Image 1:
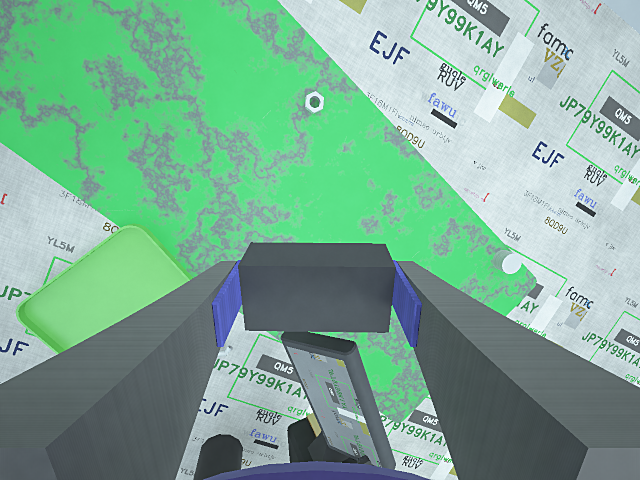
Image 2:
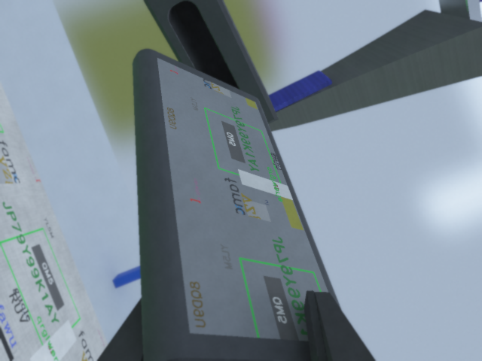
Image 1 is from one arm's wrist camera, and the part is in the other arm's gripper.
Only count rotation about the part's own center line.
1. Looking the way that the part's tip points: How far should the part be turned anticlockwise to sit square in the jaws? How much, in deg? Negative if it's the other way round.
+33
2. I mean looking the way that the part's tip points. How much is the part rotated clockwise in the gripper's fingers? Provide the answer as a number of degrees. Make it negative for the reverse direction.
+33
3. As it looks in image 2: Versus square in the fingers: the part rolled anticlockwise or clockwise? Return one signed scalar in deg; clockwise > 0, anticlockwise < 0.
+33
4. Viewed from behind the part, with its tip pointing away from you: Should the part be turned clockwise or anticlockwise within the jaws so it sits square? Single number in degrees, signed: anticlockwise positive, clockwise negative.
+33
